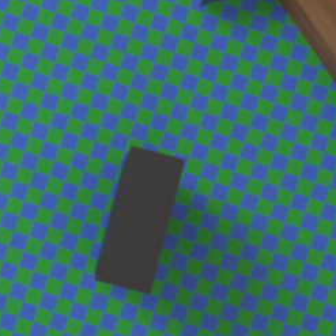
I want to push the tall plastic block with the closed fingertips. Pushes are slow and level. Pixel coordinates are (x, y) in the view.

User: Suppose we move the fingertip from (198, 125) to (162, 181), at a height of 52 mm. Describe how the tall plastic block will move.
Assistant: It slides along with almost no turn.
